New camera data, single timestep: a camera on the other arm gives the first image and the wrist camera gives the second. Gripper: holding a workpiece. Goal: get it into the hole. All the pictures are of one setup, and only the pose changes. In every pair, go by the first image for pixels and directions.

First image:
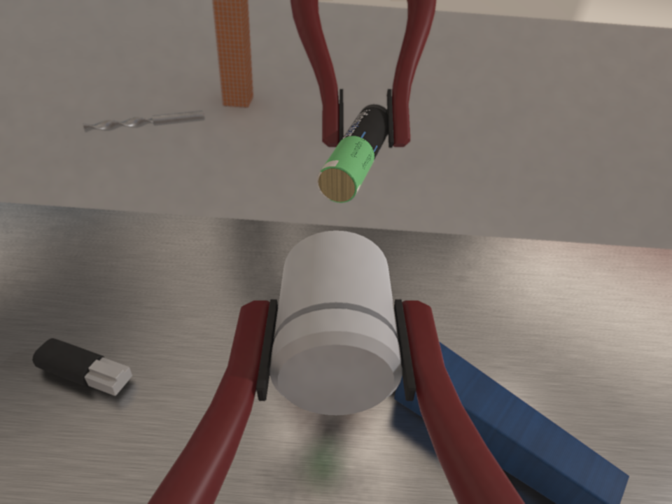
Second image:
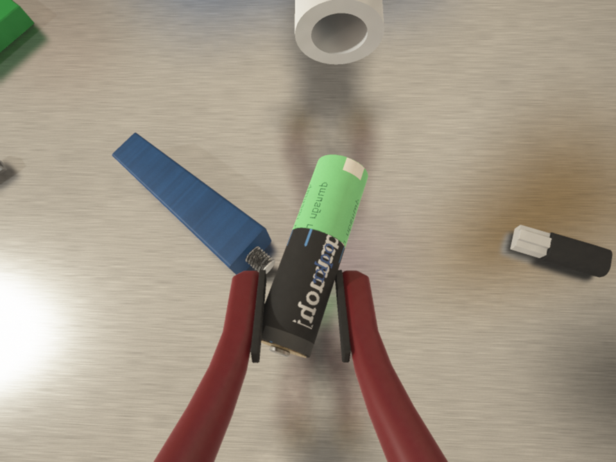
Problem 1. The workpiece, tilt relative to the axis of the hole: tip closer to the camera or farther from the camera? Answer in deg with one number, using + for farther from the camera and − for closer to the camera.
4

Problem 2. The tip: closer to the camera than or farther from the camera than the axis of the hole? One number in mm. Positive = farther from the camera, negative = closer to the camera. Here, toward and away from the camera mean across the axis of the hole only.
0

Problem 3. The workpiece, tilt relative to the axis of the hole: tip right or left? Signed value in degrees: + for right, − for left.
-19

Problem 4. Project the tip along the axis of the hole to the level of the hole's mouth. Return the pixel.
(336, 273)

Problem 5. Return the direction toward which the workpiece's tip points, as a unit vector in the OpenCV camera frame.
[-0.33, 0.64, -0.70]

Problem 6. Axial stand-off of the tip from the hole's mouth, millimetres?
44 mm

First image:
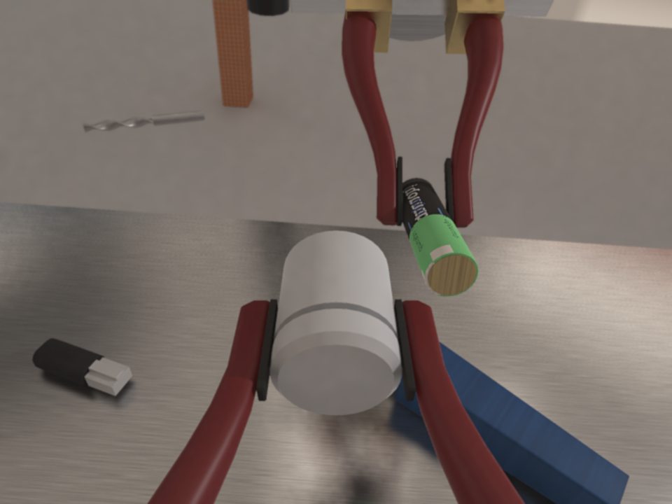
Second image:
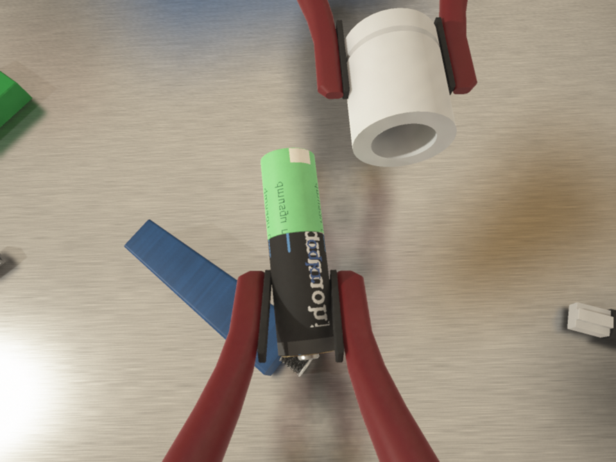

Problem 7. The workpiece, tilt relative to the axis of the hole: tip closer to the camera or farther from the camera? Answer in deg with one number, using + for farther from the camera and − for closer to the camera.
-6

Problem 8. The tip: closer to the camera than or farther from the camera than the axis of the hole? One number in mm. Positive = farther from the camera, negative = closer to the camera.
8

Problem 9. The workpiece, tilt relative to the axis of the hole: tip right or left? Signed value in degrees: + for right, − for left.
4

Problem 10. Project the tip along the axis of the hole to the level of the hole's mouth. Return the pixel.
(453, 280)

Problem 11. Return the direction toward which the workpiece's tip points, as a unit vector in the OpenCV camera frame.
[0.05, 0.52, -0.85]

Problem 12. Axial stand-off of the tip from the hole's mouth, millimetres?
2 mm

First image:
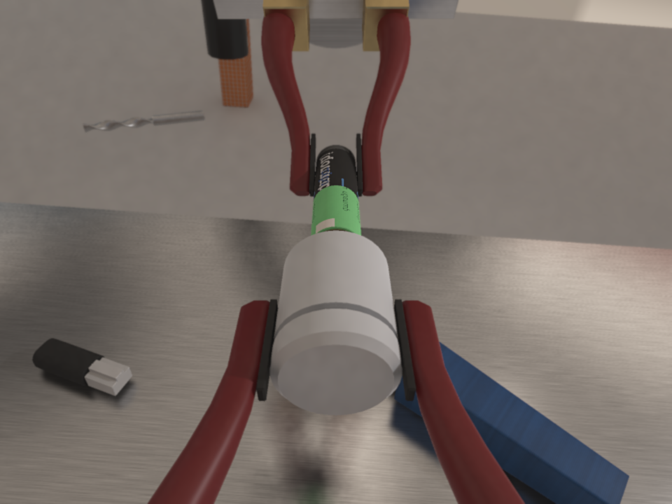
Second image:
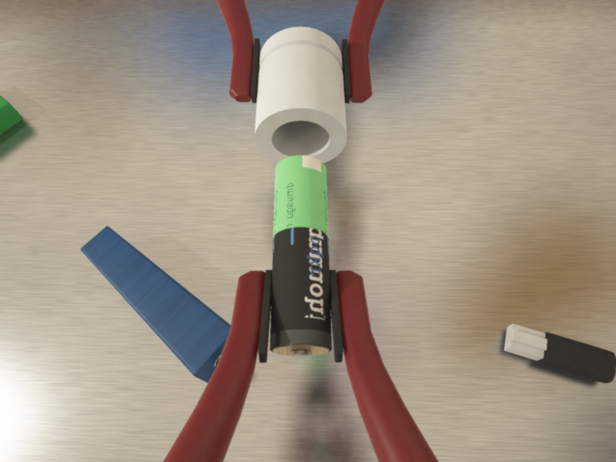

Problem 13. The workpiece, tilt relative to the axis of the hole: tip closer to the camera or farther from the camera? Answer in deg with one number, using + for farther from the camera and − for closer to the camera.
0

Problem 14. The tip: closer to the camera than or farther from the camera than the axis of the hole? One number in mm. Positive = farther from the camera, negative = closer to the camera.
0

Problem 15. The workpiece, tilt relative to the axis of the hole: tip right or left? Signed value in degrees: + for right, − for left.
0

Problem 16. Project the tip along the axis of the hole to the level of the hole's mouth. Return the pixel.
(335, 272)

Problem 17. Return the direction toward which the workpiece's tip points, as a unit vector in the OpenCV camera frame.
[0.00, 0.62, -0.78]

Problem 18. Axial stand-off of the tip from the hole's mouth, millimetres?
10 mm

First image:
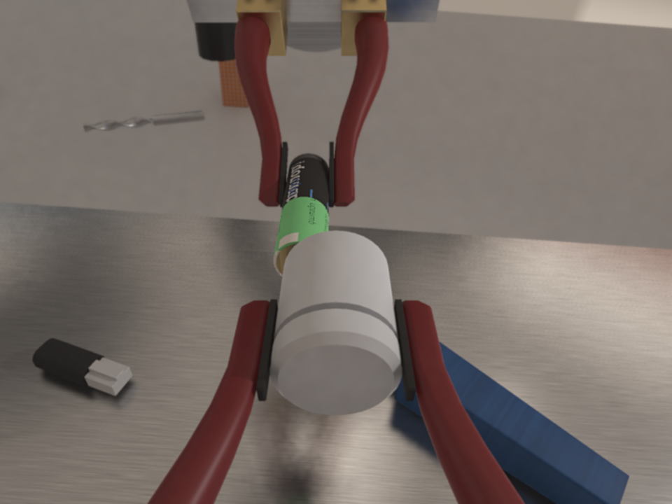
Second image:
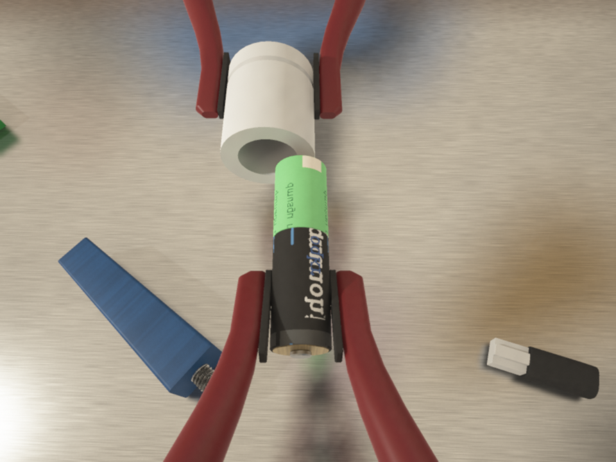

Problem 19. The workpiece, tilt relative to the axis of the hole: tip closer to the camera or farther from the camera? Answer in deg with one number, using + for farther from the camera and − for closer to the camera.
0

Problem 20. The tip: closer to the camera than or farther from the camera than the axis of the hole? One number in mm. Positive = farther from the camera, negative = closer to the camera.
1

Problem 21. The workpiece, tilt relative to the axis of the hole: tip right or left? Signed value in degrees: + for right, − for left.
0

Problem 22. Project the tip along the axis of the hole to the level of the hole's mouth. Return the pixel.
(299, 273)

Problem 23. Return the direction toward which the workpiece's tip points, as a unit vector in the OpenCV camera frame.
[0.00, 0.62, -0.78]

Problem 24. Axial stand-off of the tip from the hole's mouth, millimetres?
4 mm
